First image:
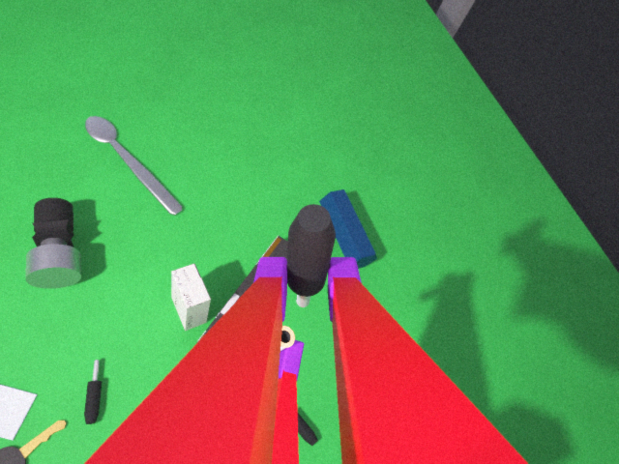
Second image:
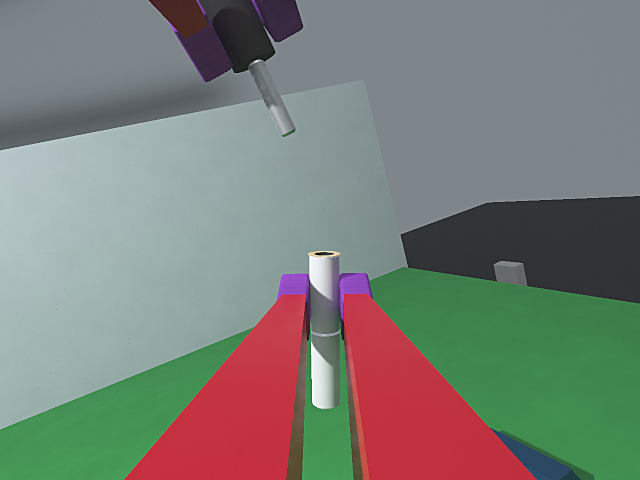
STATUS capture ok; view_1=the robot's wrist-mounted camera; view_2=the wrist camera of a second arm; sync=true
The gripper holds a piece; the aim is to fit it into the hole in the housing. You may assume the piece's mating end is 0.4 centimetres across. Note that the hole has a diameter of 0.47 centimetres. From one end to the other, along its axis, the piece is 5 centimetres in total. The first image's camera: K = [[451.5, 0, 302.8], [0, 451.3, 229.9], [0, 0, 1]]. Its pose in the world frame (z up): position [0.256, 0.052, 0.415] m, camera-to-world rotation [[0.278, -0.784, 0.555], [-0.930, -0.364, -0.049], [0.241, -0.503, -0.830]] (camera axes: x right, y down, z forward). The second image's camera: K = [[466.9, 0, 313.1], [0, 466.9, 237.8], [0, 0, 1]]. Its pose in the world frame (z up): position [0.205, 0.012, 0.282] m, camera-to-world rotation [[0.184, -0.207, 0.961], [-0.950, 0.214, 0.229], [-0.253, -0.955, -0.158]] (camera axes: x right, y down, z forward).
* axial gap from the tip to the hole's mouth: 28.7 mm
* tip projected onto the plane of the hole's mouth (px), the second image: (292, 253)

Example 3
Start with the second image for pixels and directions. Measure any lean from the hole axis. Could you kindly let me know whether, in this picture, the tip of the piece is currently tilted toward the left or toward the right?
The tip is tilted toward the right.

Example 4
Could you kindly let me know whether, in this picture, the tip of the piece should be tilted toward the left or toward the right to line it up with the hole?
The tip should be tilted toward the left.
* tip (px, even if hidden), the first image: (303, 301)

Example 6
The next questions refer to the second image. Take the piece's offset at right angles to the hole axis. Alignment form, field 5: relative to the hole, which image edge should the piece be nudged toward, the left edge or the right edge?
Right edge

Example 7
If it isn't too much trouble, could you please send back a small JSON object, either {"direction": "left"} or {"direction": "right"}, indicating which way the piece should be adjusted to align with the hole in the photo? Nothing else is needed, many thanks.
{"direction": "right"}
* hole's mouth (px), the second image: (324, 253)
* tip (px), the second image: (289, 134)
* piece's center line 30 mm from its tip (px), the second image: (230, 11)
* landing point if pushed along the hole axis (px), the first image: (265, 328)

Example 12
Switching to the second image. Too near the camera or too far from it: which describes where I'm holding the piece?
Too far from it.

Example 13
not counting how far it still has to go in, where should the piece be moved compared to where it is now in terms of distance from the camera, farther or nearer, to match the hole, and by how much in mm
nearer, 1.3 mm
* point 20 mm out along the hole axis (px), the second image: (322, 171)
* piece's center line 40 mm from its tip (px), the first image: (311, 239)
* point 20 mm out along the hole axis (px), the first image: (311, 320)
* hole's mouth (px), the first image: (285, 336)
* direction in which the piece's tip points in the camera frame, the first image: [-0.05, 0.50, 0.87]

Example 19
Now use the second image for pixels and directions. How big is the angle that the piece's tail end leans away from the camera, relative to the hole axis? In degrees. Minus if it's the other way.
-3

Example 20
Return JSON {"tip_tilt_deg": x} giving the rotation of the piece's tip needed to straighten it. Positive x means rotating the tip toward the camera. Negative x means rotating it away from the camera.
{"tip_tilt_deg": 3}

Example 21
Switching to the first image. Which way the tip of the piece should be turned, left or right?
It should be turned to the left.

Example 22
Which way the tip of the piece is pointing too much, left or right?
It points too much to the right.
